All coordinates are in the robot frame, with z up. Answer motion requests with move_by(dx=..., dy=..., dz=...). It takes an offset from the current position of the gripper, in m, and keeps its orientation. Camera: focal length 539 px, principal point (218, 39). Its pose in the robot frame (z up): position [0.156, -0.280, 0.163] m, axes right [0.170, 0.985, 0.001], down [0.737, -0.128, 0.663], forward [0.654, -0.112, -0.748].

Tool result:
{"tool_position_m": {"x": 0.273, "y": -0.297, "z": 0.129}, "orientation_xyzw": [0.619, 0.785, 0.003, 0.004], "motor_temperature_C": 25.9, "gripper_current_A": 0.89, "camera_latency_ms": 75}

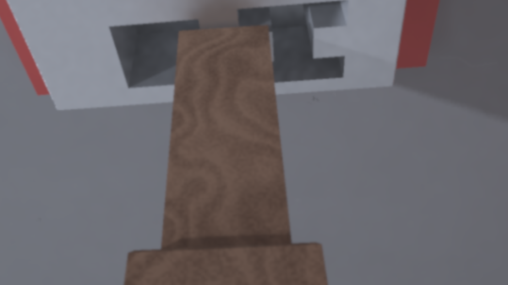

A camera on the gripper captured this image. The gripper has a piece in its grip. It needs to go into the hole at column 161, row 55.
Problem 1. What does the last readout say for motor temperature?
25.9 C

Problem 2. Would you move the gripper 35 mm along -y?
move_by(dx=0.000, dy=-0.035, dz=0.000)

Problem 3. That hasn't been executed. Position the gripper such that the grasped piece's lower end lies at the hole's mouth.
move_by(dx=-0.005, dy=-0.020, dz=-0.001)
